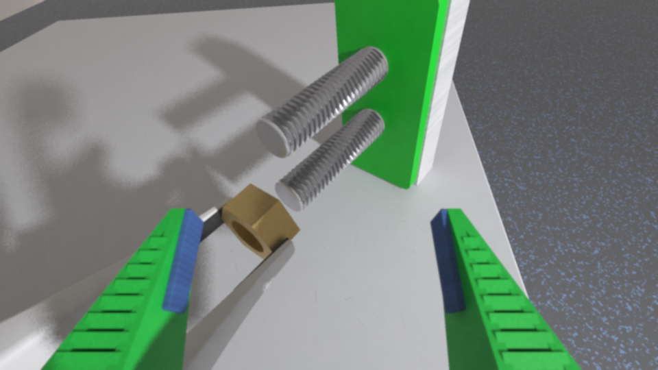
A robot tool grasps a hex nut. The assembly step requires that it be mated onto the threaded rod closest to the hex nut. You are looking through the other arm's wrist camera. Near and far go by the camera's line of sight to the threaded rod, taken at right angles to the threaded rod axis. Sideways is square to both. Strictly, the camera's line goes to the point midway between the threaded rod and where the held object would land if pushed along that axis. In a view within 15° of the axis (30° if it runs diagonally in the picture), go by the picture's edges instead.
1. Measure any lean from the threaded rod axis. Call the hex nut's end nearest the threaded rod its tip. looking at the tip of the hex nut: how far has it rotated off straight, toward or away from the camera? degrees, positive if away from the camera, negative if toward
+2°
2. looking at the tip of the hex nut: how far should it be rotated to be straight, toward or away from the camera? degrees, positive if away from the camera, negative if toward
-2°
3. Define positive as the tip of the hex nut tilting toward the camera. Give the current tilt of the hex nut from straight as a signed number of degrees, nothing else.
-2
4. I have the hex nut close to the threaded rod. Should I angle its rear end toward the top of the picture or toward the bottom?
Top
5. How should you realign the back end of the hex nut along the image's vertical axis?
Tilt it up
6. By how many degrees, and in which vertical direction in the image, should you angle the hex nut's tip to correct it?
2° down
